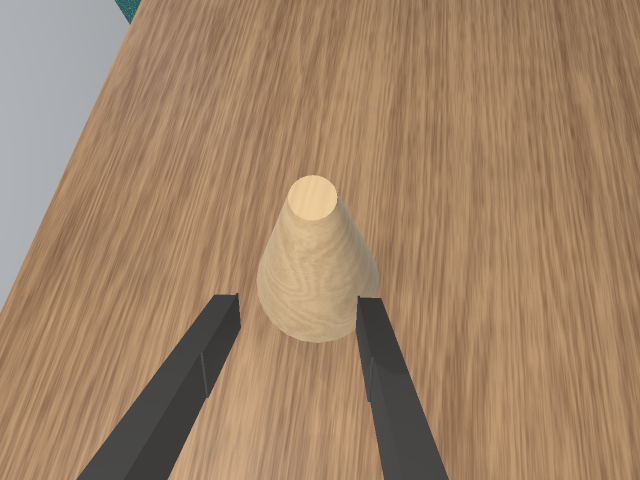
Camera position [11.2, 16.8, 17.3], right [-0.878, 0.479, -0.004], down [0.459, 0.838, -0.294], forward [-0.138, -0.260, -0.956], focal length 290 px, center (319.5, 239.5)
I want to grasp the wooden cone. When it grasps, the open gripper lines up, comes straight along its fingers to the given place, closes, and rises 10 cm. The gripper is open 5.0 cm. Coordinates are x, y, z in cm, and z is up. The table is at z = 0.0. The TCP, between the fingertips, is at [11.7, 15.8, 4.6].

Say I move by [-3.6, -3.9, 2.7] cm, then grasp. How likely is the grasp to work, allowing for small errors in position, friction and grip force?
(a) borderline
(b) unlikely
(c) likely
a

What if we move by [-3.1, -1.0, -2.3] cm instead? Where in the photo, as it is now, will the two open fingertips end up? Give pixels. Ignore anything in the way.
[298, 266] and [393, 268]

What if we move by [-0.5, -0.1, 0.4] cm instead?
[247, 303] and [367, 305]

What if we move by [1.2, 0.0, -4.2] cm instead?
[240, 325] and [329, 327]

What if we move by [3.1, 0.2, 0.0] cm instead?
[172, 353] and [293, 356]

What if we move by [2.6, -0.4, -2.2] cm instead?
[200, 331] and [301, 333]

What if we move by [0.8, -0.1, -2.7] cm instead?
[238, 320] and [335, 322]
